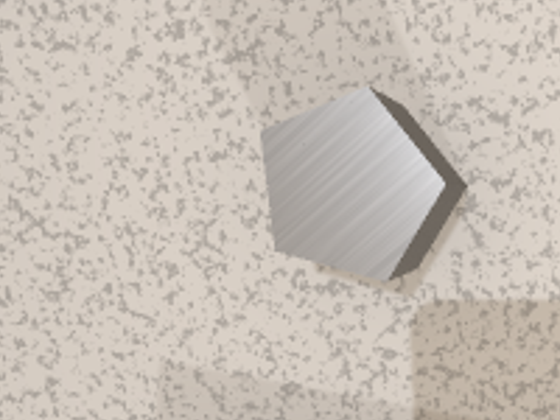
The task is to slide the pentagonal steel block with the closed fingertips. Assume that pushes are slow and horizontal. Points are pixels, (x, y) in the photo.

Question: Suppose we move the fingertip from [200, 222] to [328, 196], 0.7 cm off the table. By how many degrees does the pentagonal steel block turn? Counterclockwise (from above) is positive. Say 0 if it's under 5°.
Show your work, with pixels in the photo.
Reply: In the photo, it goes mostly right.
The center of mass is at [367, 189]. Projected to the push's height, it's at [378, 189].
The push's line passes through the center of mass.
Pushing right, through the center of mass, slides it with almost no turn.
Answer: 0
